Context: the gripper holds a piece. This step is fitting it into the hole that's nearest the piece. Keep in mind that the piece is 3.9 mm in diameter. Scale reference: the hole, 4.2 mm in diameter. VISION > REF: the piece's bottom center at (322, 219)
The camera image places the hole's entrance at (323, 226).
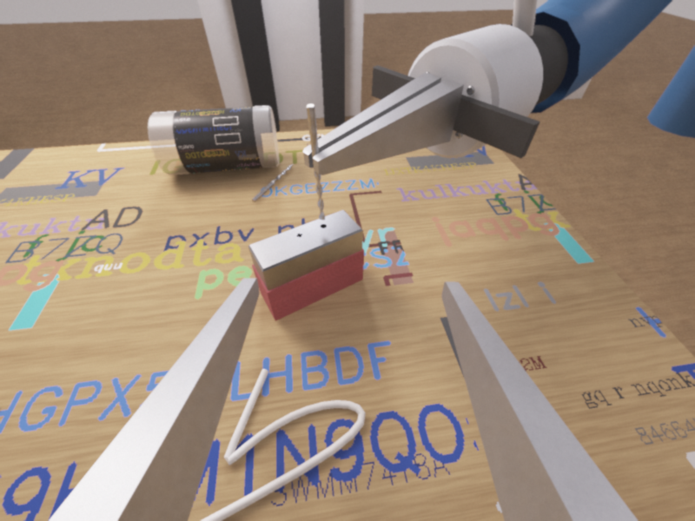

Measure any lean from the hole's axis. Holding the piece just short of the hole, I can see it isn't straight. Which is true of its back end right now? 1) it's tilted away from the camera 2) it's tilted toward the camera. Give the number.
1
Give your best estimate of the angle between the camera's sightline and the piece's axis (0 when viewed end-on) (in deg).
52.5
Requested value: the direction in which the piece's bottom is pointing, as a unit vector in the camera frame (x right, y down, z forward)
[0.03, 0.71, 0.71]
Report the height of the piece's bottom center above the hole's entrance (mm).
5.4
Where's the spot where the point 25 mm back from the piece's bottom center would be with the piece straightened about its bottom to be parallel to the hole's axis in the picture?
(319, 184)
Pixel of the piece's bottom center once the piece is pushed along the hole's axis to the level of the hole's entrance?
(322, 225)
